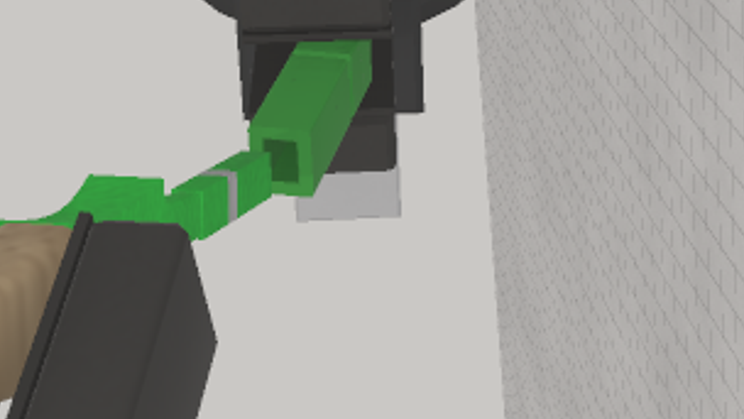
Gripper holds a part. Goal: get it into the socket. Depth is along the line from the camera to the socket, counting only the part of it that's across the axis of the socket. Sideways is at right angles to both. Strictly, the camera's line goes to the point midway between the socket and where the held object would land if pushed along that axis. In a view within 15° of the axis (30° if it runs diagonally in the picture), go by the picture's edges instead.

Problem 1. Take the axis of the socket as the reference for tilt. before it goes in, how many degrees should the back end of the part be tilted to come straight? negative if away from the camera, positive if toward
-15°
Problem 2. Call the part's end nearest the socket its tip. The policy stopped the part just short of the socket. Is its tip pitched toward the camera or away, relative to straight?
Its tip is pitched away from the camera.
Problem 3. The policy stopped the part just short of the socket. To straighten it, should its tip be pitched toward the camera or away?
Its tip should be pitched toward the camera.
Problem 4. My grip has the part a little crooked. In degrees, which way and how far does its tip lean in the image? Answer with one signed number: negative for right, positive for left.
-12°
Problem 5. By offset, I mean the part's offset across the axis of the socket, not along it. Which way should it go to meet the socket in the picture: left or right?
Right
